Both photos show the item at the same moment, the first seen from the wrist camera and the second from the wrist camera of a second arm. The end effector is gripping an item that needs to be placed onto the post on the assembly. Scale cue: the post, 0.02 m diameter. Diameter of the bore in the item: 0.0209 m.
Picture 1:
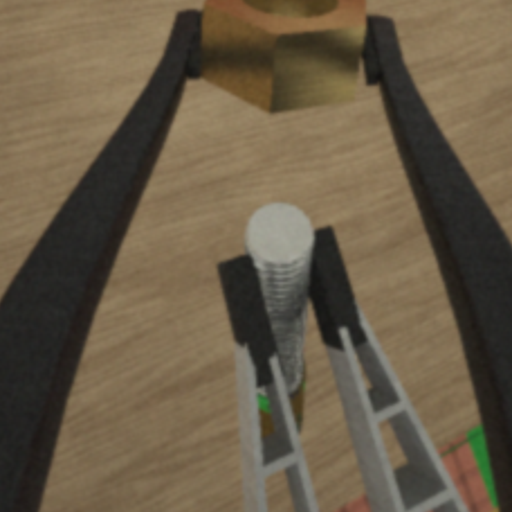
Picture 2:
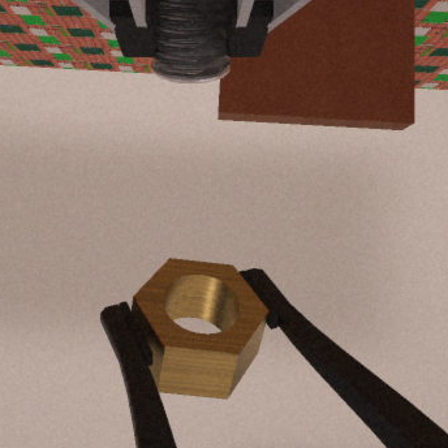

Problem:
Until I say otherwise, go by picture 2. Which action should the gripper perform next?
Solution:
Tilt the item's back end 7.9 degrees right and 8.6 degrees closer to the camera, pivoting on its leading end. Move the item 3.0 mm left and 5.3 mm farther from the camera. Then slide it straight on.
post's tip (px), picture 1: (279, 230)
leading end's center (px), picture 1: (281, 68)
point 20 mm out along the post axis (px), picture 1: (280, 182)
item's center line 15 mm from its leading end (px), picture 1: (288, 5)
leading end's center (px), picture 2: (201, 302)
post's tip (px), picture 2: (190, 70)
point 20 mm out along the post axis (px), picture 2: (190, 144)
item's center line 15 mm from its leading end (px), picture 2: (194, 341)
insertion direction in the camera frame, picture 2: [0.00, -0.94, -0.35]
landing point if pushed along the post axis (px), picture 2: (203, 78)
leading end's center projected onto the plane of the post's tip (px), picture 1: (276, 249)
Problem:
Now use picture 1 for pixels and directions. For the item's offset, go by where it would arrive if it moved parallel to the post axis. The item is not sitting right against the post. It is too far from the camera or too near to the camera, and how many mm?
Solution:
Too near to the camera, by 6.0 mm.
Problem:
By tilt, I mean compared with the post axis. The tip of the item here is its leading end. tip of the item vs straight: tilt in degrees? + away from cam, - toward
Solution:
-11.0°
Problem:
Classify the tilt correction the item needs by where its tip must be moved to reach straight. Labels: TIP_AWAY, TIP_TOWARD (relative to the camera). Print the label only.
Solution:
TIP_AWAY
